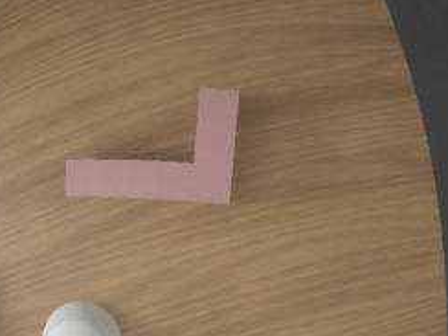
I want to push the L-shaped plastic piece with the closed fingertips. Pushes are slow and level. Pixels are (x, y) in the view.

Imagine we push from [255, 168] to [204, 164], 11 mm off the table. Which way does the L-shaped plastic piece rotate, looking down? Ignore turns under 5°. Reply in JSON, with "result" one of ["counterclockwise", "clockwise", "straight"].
{"result": "straight"}
